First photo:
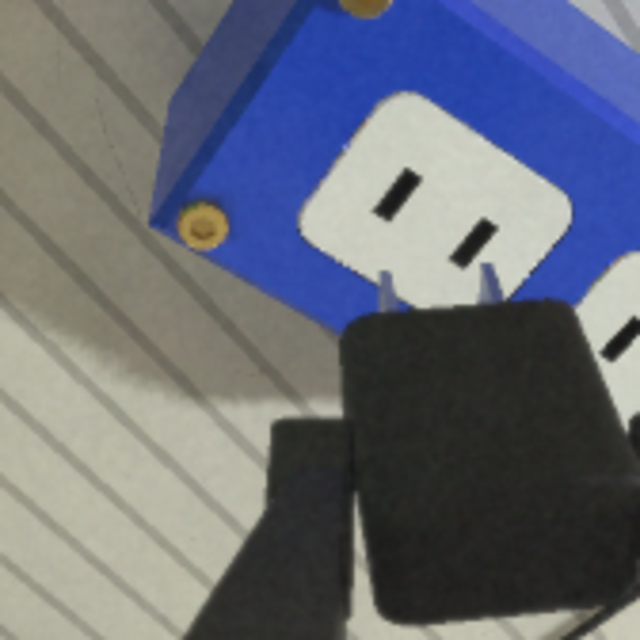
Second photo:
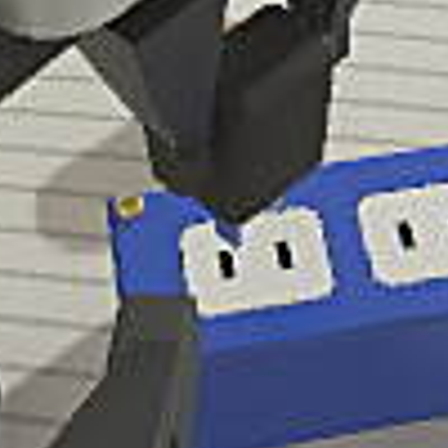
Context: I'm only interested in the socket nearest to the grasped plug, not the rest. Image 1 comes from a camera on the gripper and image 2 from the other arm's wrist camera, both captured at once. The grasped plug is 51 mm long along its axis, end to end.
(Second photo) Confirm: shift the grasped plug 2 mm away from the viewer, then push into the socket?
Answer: Not yet. Swing the grasped plug's tail end 5.2° to the left, pivoting on its tip. Turn it 36.8° clockwise, as seen from its tail end. Then make that move, and push it straight in.
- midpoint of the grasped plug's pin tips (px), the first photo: (434, 286)
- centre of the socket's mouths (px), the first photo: (435, 219)
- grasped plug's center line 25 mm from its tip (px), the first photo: (469, 408)
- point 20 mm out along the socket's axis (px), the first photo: (449, 294)
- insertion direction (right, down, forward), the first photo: [-0.05, -0.61, 0.79]
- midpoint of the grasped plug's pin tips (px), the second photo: (249, 223)
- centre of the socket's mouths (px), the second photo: (255, 259)
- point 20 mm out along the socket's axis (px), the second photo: (249, 203)
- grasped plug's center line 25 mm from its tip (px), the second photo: (253, 144)
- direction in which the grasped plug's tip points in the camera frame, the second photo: [-0.09, 0.53, 0.85]
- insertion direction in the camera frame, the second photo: [0.00, 0.52, 0.86]
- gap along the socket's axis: 16 mm
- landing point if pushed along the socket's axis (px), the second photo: (254, 267)
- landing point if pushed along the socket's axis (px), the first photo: (424, 228)
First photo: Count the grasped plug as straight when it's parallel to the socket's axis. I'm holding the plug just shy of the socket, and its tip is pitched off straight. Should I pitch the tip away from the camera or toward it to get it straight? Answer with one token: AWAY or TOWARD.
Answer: AWAY
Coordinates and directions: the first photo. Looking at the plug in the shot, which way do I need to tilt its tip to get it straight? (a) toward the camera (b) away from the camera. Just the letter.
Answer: b
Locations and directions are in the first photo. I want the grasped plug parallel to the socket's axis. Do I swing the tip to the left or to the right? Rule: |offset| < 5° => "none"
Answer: none
